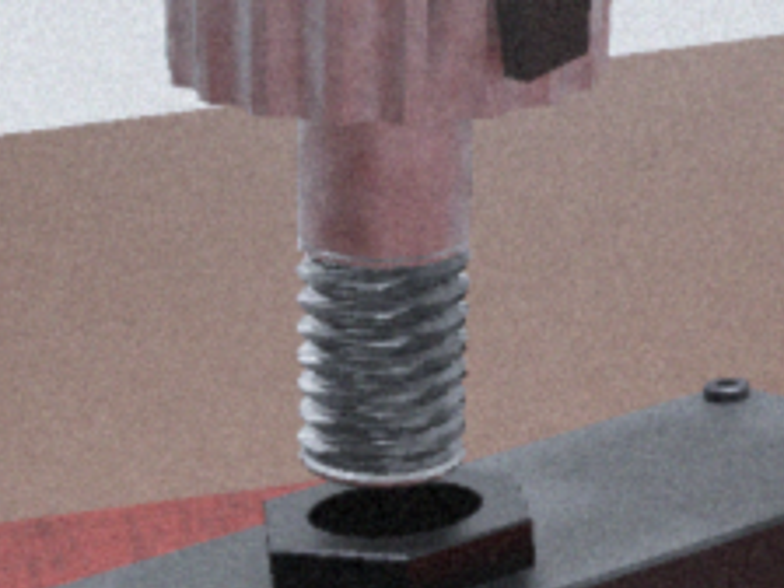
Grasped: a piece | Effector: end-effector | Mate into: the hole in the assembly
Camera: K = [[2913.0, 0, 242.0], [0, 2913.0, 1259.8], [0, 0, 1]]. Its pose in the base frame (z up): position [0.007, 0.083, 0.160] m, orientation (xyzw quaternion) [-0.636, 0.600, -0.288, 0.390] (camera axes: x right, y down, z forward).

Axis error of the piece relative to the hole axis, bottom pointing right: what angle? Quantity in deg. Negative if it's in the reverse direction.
-5.0
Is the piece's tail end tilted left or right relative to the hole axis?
Right
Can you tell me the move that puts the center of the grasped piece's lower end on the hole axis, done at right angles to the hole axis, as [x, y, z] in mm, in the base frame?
[-3.2, -1.4, 0.0]
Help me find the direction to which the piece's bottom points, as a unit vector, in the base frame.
[0.06, 0.09, -0.99]
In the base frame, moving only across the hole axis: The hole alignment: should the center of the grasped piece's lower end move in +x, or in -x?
-x
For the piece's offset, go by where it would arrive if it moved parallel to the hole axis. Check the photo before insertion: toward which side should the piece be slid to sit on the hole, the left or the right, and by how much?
The right, 1.1 mm
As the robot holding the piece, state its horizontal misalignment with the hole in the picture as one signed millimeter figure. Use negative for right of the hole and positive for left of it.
+1.1 mm
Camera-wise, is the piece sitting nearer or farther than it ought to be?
farther
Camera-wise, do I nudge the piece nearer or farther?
nearer
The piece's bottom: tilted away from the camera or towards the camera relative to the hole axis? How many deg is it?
3.8° away
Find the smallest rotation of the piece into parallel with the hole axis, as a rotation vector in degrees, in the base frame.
[-5, 3, 0]
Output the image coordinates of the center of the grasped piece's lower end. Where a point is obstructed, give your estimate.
(381, 459)
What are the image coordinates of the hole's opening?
(394, 508)
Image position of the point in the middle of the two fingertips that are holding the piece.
(391, 18)
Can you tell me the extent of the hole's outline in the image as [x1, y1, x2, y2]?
[306, 479, 483, 538]
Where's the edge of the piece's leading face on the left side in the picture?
(304, 460)
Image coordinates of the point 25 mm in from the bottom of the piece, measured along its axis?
(384, 244)
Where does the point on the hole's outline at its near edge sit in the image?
(397, 537)
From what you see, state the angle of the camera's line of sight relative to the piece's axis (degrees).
69.3
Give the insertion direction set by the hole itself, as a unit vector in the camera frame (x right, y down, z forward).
[0.10, 0.84, 0.53]
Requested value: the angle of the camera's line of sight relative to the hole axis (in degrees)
72.1
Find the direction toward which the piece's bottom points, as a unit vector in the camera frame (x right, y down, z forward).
[0.02, 0.81, 0.59]
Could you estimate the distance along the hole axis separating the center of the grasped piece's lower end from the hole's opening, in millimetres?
4.9
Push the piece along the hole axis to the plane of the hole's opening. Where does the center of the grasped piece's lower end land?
(384, 500)
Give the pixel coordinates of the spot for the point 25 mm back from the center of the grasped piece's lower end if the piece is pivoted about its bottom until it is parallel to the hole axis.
(364, 241)
